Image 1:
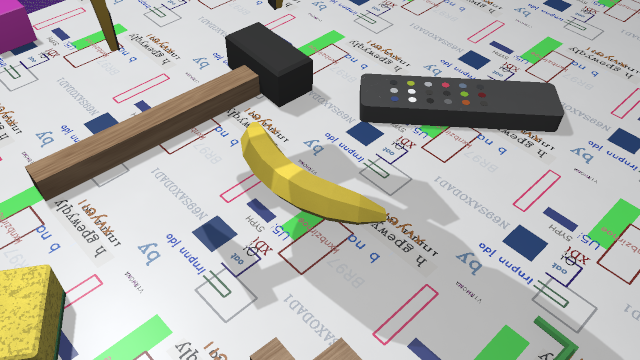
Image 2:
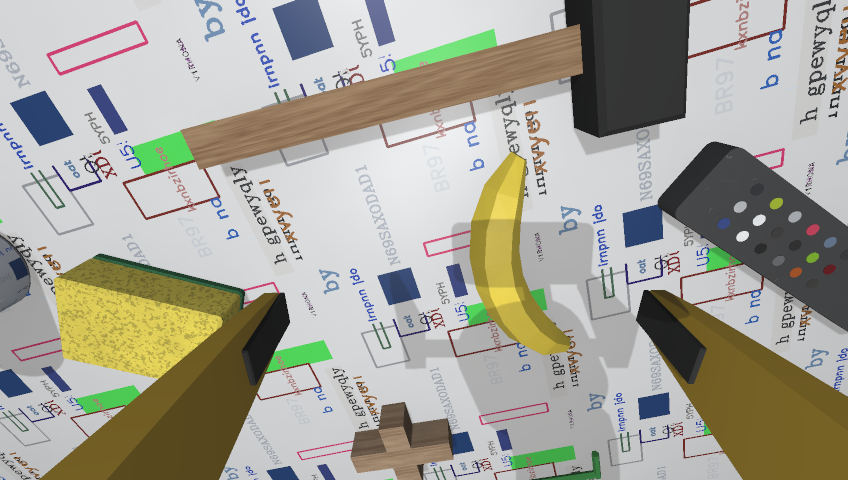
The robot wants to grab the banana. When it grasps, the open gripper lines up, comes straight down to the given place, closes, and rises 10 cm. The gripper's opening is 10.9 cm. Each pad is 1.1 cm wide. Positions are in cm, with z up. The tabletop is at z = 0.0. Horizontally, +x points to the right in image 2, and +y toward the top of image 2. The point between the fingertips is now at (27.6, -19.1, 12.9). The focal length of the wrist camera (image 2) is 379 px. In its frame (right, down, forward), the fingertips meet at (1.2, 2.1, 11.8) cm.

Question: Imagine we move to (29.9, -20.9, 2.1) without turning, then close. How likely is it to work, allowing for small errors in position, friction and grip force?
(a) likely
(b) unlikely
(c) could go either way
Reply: c

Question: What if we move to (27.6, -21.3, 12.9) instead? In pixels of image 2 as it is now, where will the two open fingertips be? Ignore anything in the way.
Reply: (297, 360) and (623, 359)

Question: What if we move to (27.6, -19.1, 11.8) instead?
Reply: (300, 287) and (622, 285)

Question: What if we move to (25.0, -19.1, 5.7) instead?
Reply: (283, 222) and (508, 219)

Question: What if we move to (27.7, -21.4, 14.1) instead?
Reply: (289, 389) and (643, 388)
